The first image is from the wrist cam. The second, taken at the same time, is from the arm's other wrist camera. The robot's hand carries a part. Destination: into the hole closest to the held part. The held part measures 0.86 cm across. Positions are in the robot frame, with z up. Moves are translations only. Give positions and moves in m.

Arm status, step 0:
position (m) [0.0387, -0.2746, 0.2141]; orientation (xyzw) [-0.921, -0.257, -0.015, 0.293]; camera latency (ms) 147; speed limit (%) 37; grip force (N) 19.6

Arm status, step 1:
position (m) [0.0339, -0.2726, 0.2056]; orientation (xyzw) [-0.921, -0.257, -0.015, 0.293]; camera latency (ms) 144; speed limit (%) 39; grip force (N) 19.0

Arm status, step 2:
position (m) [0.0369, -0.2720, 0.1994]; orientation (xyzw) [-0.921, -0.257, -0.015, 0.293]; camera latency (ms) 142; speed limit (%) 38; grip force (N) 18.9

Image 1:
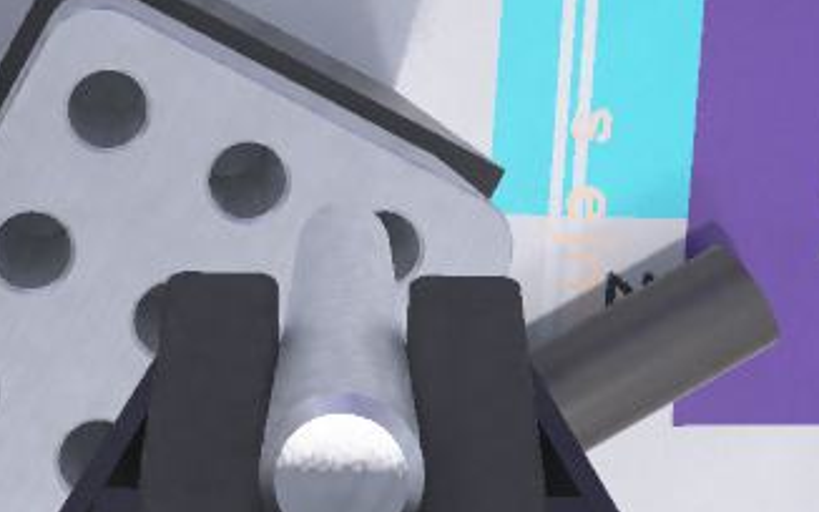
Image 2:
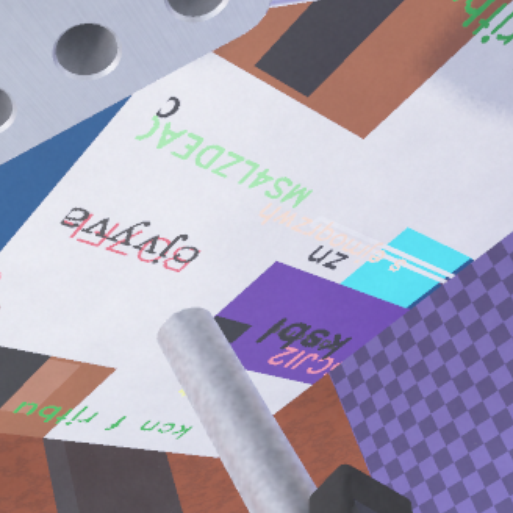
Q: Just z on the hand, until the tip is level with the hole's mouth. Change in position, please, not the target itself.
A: [0.0000, 0.0000, -0.0525]

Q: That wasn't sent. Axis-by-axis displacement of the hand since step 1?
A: [0.0030, 0.0006, -0.0062]

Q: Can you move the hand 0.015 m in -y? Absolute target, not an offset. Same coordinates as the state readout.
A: [0.0369, -0.2870, 0.1994]

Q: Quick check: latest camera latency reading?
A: 142 ms
